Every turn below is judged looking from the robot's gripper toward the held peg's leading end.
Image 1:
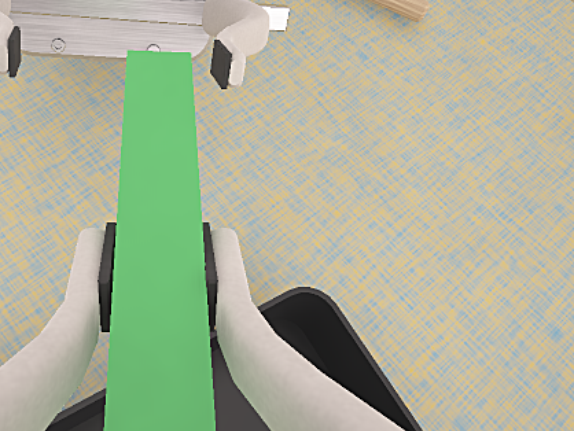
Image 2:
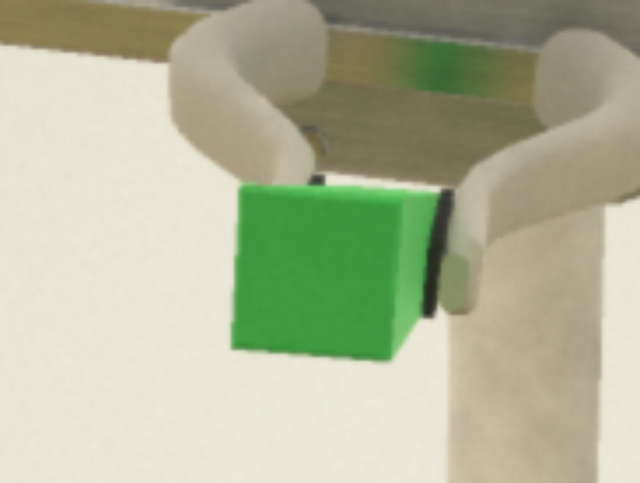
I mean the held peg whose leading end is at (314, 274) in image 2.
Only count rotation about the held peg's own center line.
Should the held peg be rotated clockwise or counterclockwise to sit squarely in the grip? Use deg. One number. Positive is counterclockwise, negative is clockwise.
+2.3
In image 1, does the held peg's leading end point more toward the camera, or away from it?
away
